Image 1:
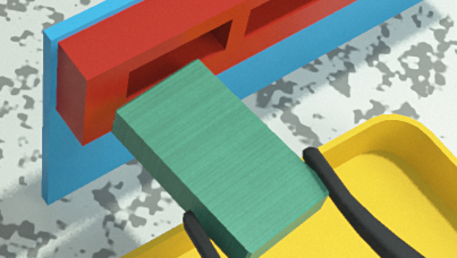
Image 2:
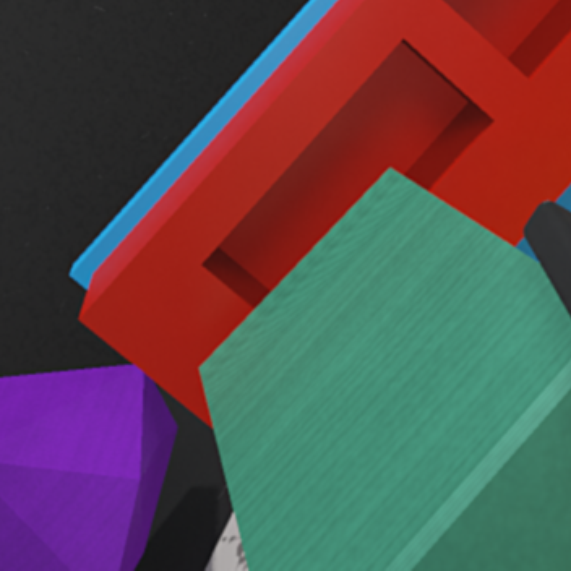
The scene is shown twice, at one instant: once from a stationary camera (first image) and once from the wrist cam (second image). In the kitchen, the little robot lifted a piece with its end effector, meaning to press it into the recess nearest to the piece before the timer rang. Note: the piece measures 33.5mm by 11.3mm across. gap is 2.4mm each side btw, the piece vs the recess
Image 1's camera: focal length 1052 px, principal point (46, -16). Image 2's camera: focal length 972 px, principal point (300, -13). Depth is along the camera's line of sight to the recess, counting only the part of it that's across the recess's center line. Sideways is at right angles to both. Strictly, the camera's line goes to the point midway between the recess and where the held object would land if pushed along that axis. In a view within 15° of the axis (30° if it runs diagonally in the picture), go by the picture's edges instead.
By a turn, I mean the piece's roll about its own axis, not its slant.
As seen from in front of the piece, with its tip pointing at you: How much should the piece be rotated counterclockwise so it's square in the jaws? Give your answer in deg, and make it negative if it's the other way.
-16

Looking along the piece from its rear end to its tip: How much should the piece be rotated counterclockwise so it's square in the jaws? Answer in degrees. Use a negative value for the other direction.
16

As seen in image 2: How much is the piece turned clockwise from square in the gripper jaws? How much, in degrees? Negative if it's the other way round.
16

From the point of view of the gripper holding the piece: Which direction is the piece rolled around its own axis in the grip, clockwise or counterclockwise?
Clockwise
